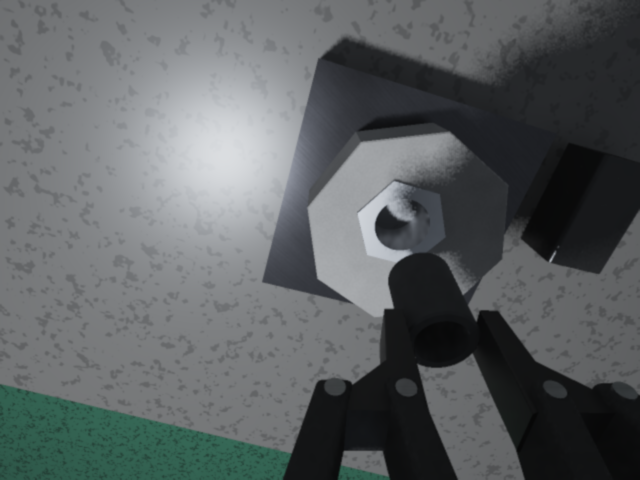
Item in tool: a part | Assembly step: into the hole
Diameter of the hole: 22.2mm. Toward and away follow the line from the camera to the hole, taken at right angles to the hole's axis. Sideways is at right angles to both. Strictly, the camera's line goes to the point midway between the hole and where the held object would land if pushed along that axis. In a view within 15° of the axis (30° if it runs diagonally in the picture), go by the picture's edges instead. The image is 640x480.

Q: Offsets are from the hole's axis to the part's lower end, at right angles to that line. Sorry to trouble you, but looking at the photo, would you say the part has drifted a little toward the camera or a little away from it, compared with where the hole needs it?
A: away
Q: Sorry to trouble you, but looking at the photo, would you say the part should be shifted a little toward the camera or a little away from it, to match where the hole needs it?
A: toward
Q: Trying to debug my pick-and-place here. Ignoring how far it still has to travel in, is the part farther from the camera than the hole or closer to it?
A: Farther
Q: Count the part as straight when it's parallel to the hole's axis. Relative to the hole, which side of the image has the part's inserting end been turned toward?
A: Right
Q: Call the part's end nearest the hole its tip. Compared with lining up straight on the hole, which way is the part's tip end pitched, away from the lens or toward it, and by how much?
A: Toward the lens, 5°
